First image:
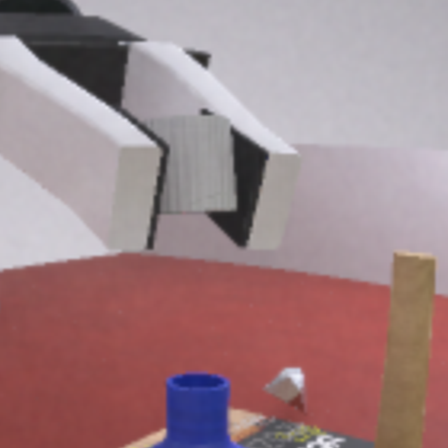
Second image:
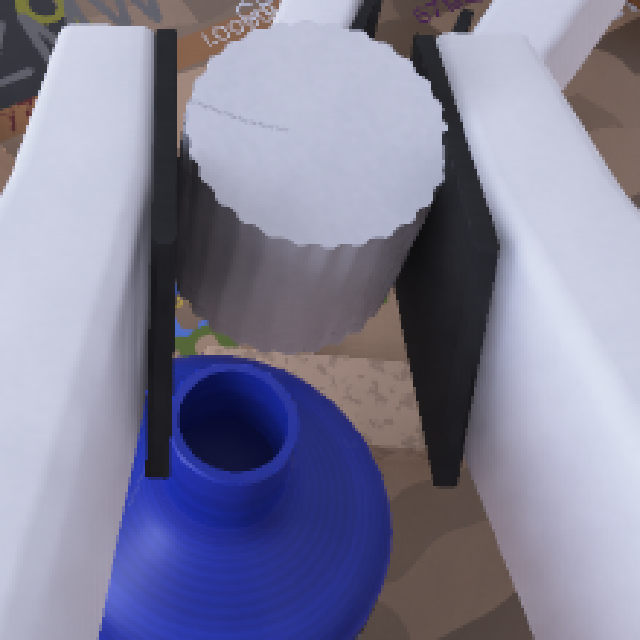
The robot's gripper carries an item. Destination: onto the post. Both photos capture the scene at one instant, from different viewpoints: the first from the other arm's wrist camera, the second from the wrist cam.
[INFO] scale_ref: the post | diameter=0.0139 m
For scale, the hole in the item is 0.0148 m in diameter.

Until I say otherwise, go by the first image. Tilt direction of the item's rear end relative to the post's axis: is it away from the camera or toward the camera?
Away
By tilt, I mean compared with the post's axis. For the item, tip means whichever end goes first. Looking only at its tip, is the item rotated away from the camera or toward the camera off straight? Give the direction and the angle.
Toward the camera, 4°
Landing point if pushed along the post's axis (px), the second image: (242, 433)
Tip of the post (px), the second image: (233, 420)
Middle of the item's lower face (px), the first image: (190, 212)
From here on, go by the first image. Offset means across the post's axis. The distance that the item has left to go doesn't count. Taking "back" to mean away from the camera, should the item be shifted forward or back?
forward
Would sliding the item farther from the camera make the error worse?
Yes
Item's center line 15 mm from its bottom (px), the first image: (184, 141)
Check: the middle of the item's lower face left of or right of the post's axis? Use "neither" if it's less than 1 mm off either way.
Left
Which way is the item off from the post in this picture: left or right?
left
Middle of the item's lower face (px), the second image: (280, 247)
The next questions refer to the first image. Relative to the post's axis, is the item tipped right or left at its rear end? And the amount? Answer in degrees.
Left, 4°
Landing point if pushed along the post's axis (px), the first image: (191, 379)
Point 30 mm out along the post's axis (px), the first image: (197, 242)
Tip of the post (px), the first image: (197, 381)
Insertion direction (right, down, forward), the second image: [-0.02, 0.59, 0.81]
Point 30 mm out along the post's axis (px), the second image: (261, 271)
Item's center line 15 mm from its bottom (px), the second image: (308, 158)
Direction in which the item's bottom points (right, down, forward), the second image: [-0.05, 0.51, 0.86]
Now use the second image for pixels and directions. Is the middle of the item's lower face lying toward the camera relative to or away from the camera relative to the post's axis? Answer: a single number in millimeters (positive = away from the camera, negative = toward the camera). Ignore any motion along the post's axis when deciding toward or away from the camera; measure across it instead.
-1.2
